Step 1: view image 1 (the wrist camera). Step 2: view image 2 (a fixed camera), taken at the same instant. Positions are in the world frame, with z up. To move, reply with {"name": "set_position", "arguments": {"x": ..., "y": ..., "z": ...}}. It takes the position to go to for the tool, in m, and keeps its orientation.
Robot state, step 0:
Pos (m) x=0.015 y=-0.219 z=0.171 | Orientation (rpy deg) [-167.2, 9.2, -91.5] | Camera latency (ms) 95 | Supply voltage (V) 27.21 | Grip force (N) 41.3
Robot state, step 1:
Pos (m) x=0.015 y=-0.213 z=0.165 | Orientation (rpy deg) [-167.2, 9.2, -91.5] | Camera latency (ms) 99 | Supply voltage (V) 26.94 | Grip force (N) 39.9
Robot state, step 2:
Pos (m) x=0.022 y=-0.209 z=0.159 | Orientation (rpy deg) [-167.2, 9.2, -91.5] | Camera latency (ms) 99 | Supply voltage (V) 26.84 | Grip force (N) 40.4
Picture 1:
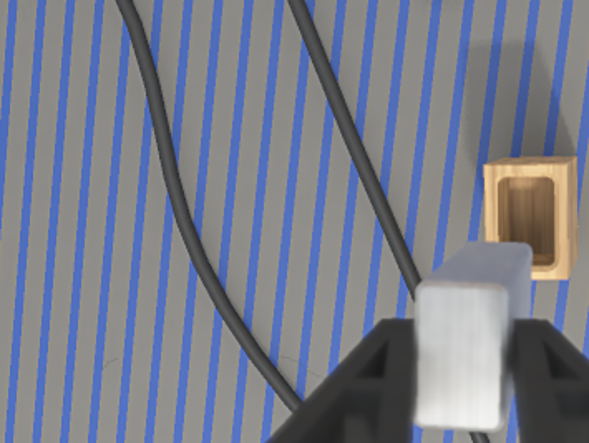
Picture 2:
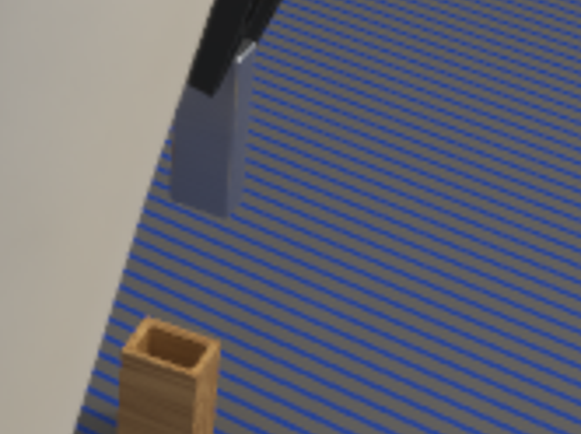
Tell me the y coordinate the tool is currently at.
-0.209
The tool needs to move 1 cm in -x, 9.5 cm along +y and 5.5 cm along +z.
{"name": "set_position", "arguments": {"x": 0.012, "y": -0.114, "z": 0.214}}
